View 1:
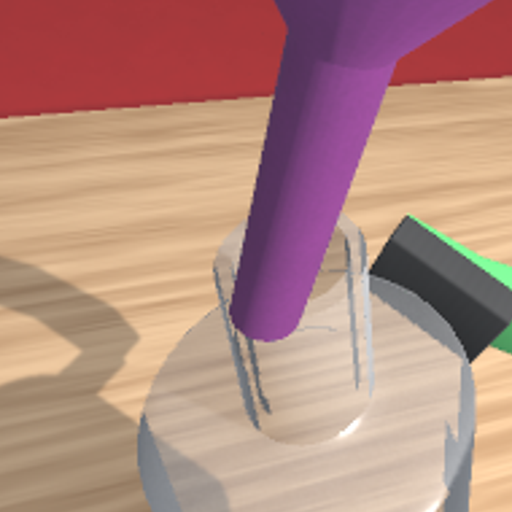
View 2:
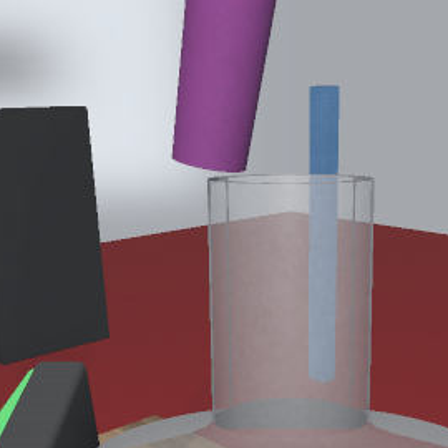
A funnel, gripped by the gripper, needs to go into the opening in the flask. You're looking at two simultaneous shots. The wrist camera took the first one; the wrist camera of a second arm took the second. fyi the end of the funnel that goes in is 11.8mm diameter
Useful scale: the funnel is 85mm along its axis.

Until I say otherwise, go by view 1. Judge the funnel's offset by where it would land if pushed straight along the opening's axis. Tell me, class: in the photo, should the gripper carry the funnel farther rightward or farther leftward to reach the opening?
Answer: It should carry it farther rightward.
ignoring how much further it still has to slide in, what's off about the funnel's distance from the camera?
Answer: it's too close
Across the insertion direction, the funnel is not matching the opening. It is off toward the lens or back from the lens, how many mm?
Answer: Toward the lens, 9.9 mm.
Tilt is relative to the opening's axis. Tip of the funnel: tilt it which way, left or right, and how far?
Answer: 17° to the right
